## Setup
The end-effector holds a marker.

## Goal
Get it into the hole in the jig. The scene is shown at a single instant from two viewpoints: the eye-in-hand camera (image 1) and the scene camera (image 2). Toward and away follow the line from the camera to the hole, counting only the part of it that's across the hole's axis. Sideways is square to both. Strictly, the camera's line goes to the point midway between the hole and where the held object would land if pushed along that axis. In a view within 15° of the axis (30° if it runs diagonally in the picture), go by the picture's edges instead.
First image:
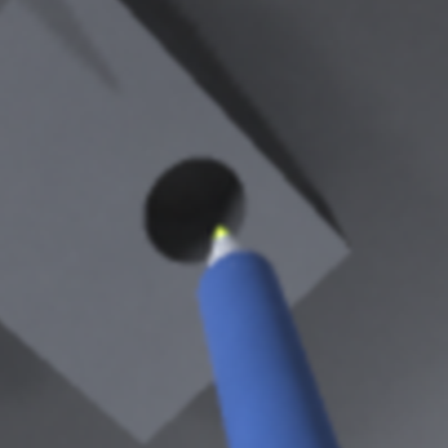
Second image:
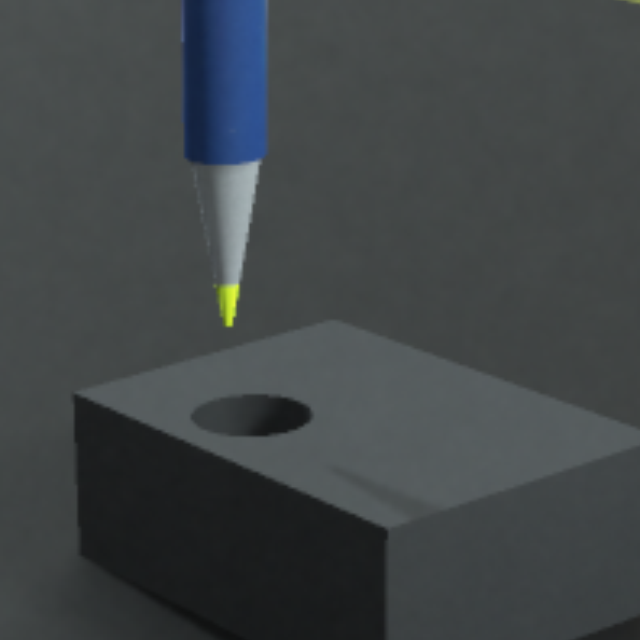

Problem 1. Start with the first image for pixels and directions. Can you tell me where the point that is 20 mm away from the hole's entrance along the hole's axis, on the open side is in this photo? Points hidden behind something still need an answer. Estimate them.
(203, 247)
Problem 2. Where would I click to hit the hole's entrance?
(194, 212)
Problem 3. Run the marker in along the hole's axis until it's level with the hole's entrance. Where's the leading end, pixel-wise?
(213, 204)
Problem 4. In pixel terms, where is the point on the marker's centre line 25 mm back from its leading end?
(235, 282)
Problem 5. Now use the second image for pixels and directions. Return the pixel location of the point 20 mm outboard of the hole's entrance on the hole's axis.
(250, 300)
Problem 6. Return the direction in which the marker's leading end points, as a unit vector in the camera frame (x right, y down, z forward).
[0.05, 0.89, 0.44]
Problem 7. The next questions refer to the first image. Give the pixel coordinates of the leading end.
(221, 232)
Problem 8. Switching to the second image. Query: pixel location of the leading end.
(227, 324)
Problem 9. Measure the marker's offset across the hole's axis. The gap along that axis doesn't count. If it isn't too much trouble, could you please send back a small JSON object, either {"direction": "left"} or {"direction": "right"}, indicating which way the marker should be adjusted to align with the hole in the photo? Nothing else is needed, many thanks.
{"direction": "right"}
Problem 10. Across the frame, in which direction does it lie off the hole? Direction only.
left
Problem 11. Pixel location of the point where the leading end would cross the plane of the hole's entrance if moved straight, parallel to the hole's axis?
(229, 417)
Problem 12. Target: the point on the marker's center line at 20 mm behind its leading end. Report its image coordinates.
(226, 206)
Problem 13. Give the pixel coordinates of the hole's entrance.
(251, 415)
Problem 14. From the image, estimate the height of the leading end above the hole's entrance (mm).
16.1
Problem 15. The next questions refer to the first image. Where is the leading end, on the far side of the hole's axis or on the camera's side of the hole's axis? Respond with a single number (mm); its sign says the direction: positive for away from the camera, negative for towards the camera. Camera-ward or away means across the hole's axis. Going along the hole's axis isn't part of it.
0.0
